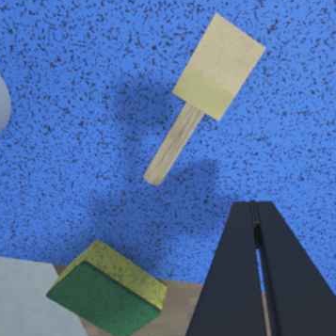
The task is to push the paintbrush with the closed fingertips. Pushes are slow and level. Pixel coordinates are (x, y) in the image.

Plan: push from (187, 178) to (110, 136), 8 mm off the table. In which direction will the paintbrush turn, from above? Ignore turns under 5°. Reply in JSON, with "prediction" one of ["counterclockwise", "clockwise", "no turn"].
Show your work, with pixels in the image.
In the image, it goes mostly left.
The center of mass is at (199, 100).
The push's line passes below the center of mass.
Pushing left, below the center of mass, turns it clockwise.
Answer: {"prediction": "clockwise"}
